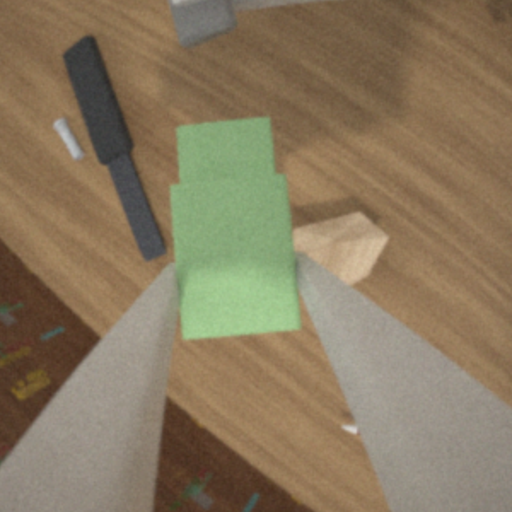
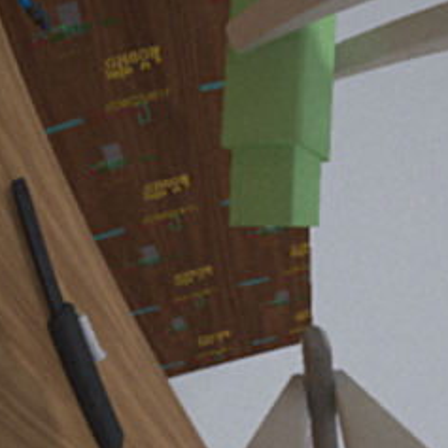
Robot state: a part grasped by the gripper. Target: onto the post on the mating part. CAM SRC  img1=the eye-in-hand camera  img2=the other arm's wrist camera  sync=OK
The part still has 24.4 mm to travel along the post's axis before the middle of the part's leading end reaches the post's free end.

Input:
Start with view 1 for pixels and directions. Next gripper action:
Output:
Swing the part's tail end 10° right and 4° farther from the camera, pivoting on its leading end. Twist it 18° counterclockwise, as seen from its tail end. Shift the part 2.9 mm right and 6.9 mm closer to the camera. Then guide it straight on.
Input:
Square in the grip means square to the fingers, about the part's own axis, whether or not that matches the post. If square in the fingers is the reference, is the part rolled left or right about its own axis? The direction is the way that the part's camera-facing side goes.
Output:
left
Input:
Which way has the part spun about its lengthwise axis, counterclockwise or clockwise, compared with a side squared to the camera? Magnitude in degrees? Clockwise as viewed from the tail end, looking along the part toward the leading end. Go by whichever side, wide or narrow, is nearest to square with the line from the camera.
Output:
counterclockwise, 2°
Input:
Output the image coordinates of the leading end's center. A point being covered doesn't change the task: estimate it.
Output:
[224, 129]
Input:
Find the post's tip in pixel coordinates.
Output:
[209, 37]
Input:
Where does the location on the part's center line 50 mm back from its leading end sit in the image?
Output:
[241, 317]
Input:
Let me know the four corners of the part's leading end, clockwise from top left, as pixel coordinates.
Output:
[175, 126], [270, 116], [269, 132], [183, 141]
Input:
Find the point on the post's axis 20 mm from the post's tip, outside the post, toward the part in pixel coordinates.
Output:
[228, 103]
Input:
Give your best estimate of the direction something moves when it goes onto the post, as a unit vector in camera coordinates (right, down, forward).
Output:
[-0.27, -0.96, -0.03]
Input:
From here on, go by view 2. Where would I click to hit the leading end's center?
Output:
[277, 226]
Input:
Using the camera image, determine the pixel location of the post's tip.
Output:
[314, 336]
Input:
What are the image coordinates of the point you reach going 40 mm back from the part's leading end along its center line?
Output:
[285, 49]
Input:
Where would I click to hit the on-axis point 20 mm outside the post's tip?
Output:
[307, 247]
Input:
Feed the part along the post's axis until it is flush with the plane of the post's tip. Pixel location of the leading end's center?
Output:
[287, 331]
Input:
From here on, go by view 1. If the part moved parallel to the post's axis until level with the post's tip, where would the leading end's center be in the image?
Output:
[202, 50]
